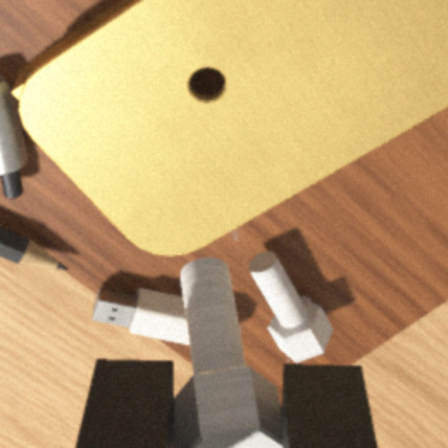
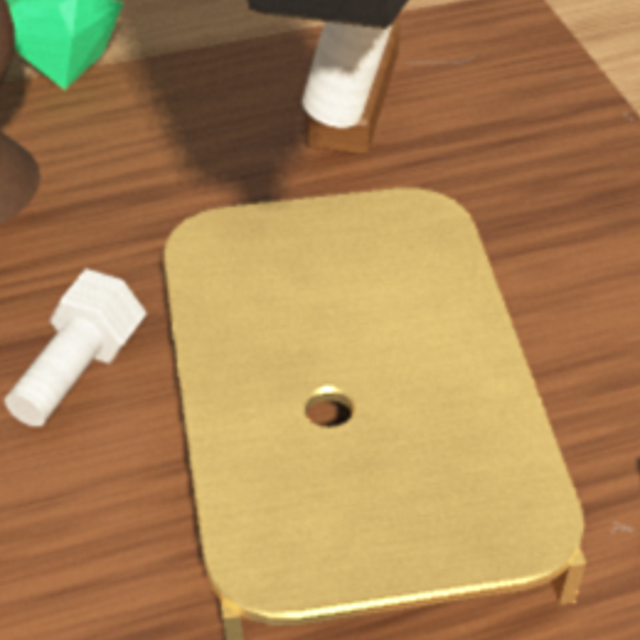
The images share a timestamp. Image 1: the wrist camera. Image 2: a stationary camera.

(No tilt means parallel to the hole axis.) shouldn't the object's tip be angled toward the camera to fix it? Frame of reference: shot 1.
no
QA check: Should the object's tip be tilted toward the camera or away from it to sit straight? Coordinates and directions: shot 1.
The tip should be tilted 14° away from the camera.
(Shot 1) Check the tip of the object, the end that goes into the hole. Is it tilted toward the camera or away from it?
Toward the camera
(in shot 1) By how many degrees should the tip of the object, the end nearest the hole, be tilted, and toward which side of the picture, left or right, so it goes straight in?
5° to the right
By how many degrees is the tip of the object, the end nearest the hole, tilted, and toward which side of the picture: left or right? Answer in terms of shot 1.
5° to the left
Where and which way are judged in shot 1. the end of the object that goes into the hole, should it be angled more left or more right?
right
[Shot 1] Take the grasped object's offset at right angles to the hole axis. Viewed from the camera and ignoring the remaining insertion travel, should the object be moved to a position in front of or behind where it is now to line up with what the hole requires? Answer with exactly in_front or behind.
in_front
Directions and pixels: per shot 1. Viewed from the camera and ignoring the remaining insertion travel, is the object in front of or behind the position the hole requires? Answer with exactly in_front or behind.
behind
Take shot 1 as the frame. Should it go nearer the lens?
Yes
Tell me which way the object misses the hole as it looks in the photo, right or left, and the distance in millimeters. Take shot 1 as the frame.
Left, 2 millimeters
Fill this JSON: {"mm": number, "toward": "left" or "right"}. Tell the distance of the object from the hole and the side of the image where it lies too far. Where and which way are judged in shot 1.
{"mm": 2, "toward": "left"}
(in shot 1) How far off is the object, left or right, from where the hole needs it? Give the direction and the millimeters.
2 mm left
